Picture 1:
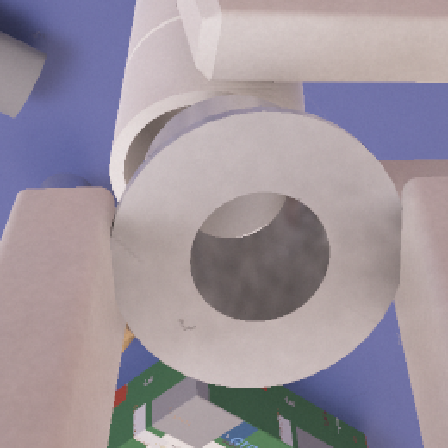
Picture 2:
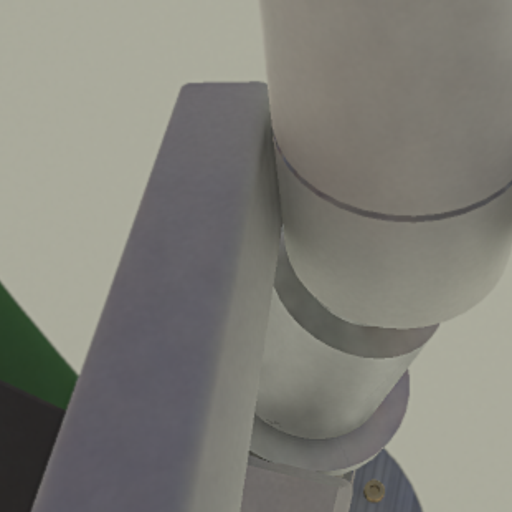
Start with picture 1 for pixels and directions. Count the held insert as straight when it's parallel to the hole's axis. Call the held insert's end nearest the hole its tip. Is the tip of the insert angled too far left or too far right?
Too far left
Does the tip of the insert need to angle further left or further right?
Further right
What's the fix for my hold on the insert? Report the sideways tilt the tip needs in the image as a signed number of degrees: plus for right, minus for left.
7.0°
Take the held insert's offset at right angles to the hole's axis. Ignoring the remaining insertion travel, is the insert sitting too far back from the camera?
No.
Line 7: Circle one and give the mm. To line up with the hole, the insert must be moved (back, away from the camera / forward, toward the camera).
Back, away from the camera, 4 mm
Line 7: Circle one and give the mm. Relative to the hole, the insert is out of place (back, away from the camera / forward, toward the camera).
Forward, toward the camera, 4 mm
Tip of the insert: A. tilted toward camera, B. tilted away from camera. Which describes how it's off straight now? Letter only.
B
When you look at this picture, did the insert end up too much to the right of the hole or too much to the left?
right
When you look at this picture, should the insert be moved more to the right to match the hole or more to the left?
left
